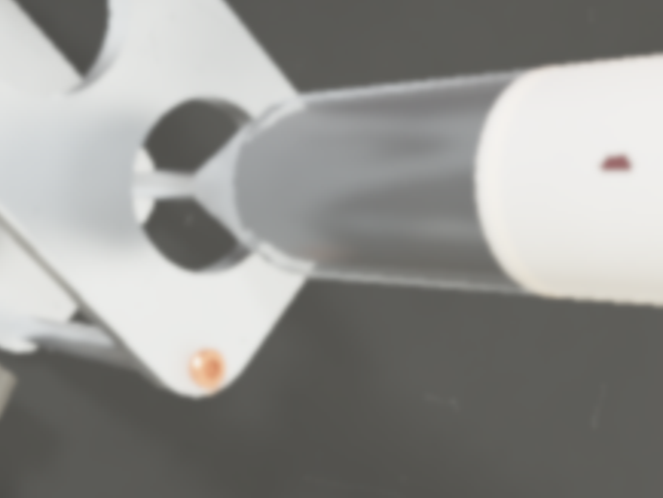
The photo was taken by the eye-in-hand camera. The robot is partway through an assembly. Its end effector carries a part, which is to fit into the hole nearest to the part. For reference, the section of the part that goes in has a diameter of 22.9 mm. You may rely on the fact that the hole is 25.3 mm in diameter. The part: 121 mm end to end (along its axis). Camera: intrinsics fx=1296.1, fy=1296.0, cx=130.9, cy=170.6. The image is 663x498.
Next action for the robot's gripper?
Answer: It's lined up and straight, so guide it straight in.

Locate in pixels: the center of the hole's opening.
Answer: (208, 185)

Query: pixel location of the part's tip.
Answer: (210, 186)

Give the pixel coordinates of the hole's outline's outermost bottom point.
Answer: (207, 275)

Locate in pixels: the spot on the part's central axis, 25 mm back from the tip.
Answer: (328, 185)

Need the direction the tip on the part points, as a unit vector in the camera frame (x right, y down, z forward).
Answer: [-0.53, 0.02, 0.85]

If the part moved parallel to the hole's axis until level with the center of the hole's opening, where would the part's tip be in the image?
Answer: (209, 186)
